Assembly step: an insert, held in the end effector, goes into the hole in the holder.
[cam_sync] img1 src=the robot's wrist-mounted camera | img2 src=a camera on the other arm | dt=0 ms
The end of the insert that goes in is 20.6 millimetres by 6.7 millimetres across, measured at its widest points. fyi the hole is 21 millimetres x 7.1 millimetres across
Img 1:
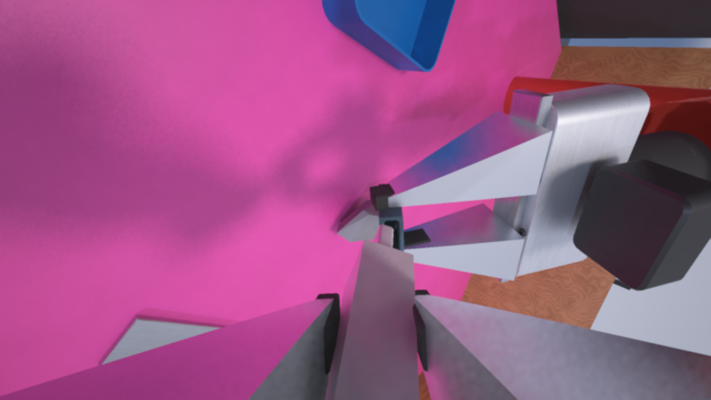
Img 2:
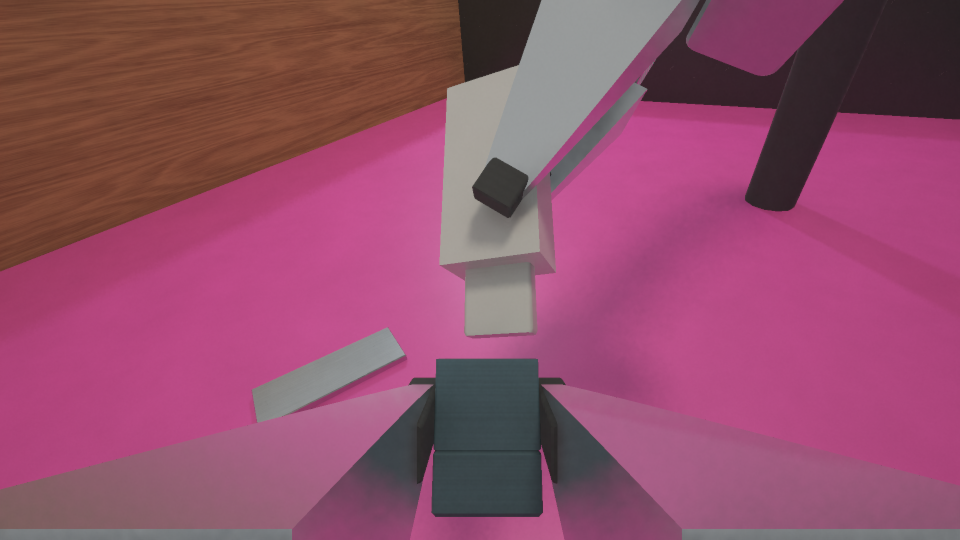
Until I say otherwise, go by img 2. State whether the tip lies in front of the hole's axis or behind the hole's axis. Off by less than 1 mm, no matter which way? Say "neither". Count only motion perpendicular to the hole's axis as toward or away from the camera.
behind
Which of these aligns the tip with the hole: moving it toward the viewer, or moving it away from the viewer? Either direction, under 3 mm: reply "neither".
toward
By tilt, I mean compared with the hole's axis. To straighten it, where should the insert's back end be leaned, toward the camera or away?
It should be leaned toward the camera.
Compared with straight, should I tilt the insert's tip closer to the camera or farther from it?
Farther from the camera.
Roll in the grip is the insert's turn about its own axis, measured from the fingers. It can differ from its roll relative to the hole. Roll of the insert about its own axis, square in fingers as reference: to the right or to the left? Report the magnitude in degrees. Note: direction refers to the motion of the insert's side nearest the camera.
20 degrees left
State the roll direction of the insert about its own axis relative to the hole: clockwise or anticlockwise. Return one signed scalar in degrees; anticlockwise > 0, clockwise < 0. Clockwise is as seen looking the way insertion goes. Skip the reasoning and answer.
-22
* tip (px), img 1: (380, 241)
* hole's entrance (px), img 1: (392, 238)
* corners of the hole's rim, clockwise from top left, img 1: (383, 221), (398, 220), (399, 253), (385, 254)
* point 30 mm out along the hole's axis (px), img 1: (395, 285)
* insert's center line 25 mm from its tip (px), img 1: (375, 282)
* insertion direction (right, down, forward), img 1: [0.05, -0.50, 0.86]
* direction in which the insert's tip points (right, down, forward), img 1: [0.13, -0.51, 0.85]
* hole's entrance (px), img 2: (487, 358)
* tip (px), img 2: (500, 335)
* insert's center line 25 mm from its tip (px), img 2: (499, 252)
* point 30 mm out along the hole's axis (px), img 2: (487, 249)
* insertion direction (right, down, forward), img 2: [0.00, 0.97, -0.25]
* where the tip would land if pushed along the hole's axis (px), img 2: (500, 358)
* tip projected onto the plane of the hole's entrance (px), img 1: (380, 232)
